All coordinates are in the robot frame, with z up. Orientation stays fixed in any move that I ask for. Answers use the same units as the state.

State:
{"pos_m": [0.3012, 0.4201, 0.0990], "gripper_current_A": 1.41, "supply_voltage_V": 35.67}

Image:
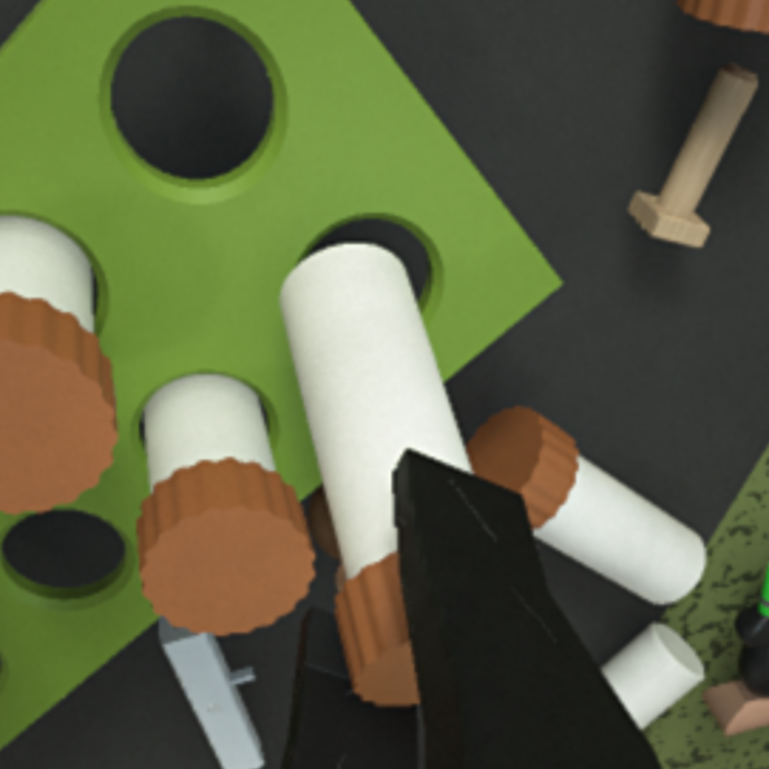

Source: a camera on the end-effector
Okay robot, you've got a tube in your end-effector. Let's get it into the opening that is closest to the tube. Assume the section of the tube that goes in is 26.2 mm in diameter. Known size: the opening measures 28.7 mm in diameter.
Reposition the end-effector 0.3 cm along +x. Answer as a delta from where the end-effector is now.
[0.0030, 0.0000, 0.0000]
